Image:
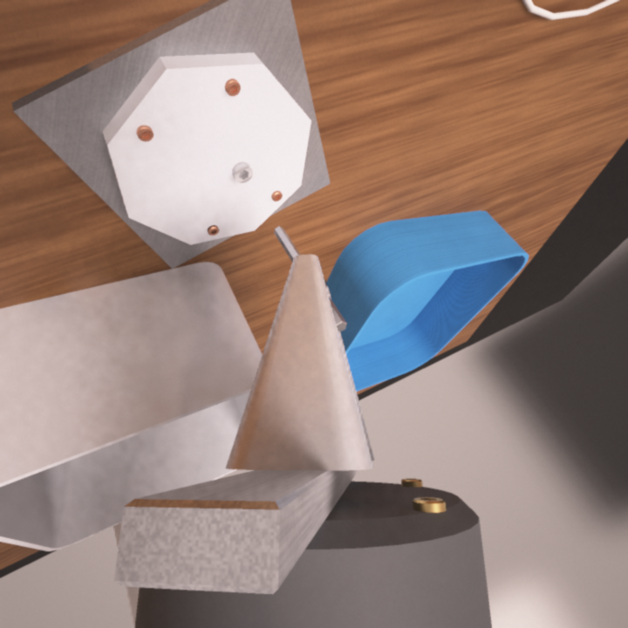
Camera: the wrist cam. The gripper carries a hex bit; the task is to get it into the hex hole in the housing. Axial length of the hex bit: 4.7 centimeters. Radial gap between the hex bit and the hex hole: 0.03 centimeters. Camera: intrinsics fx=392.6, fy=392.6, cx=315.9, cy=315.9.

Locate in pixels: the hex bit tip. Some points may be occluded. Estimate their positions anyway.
[278, 230]
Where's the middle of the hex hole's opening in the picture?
[244, 175]
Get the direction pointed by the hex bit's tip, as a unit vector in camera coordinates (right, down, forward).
[-0.35, -0.59, 0.72]
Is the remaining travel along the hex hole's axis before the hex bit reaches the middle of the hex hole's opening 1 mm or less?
no
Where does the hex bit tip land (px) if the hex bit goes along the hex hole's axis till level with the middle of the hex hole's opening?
[243, 171]
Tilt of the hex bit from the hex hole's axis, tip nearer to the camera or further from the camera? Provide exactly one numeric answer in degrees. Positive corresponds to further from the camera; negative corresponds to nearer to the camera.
20
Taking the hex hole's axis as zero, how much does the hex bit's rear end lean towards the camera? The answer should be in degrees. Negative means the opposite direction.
20
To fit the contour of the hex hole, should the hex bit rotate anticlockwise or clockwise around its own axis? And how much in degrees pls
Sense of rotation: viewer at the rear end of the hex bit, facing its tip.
Can't tell exactly from this view: somewhere between 24 degrees clockwise and 9 degrees anticlockwise. A closer look or another angle would help.
